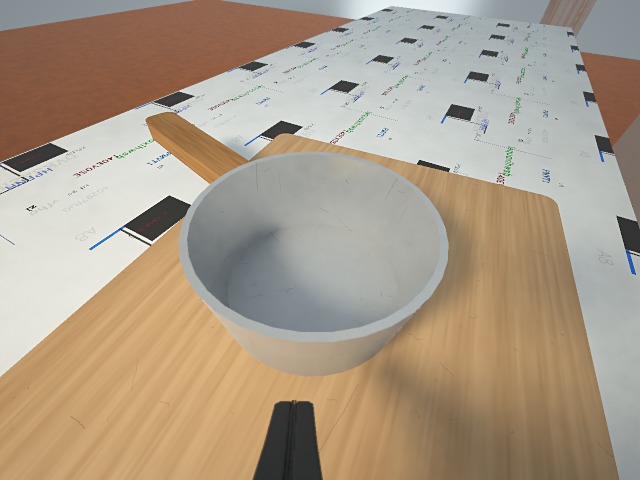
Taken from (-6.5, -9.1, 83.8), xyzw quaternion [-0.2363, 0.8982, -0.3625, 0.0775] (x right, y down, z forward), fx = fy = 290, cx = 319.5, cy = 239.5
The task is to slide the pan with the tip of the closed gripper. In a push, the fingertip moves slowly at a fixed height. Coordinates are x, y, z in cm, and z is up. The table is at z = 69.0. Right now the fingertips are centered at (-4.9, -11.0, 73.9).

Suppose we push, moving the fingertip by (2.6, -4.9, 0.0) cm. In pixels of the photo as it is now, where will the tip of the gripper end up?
(303, 264)

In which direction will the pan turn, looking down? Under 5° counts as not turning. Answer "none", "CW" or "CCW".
none

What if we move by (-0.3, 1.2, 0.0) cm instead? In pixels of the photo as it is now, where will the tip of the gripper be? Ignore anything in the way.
(278, 457)

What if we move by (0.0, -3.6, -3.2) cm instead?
(339, 349)

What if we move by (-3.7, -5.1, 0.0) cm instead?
(453, 327)

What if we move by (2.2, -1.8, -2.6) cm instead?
(275, 353)

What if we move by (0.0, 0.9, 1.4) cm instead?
(272, 428)

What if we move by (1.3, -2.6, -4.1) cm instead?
(303, 360)
